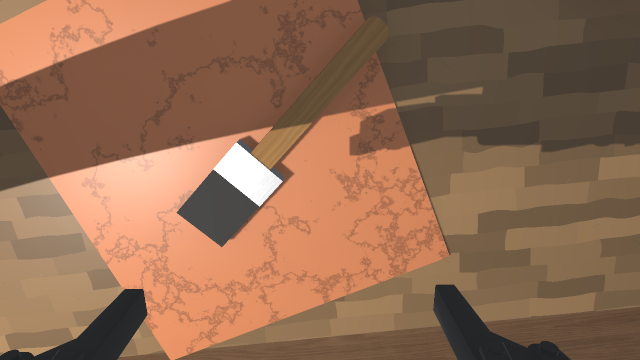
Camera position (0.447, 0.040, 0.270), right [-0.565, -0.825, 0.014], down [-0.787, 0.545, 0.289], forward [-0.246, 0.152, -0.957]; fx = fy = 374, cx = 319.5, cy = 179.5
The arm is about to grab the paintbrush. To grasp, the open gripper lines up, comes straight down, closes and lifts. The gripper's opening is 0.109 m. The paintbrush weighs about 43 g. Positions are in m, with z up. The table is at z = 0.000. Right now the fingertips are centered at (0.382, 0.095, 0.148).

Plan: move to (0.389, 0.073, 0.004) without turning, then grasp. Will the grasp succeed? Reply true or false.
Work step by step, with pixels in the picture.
Open fingertips: (246, 162) and (395, 160)
Their height above the table: 0.004 m
Way in: a finger hits the paintbrush at (234, 157).
Answer: false

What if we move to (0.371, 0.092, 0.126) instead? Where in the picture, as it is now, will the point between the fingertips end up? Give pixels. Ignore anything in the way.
(315, 285)

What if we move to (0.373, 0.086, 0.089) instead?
(321, 239)

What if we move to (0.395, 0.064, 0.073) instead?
(330, 174)

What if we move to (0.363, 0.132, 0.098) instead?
(261, 305)
